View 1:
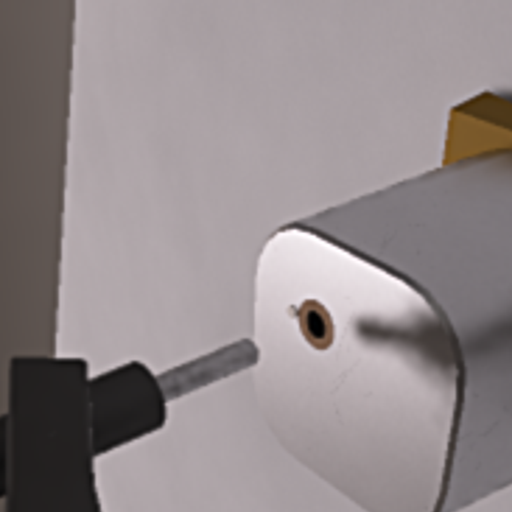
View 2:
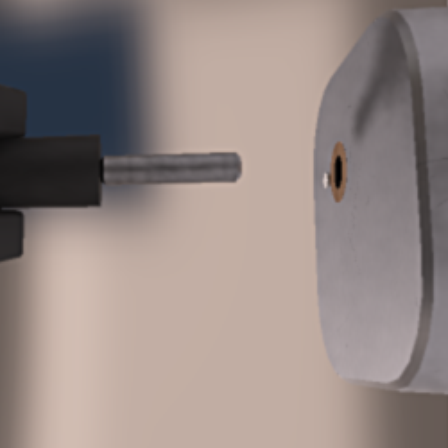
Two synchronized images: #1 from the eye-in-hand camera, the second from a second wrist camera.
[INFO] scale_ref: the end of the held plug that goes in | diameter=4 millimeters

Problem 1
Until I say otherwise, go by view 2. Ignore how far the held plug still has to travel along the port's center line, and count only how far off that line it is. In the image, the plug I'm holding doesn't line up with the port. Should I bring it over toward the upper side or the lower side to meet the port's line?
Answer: lower

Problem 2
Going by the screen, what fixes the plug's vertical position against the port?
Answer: Bring it lower

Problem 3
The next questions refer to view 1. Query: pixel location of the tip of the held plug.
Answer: (253, 350)

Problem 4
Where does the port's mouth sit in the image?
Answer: (316, 324)

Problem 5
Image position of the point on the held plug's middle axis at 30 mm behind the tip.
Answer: (70, 427)

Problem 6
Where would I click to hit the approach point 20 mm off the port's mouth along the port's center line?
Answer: (203, 371)

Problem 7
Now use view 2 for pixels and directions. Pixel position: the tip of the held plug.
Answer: (240, 167)

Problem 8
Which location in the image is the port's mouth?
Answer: (338, 172)

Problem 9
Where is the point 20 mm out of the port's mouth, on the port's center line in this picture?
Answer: (175, 172)

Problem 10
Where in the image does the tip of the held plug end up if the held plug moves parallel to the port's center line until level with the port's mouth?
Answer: (339, 166)

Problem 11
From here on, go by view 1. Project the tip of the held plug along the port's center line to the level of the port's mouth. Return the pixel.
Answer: (319, 322)
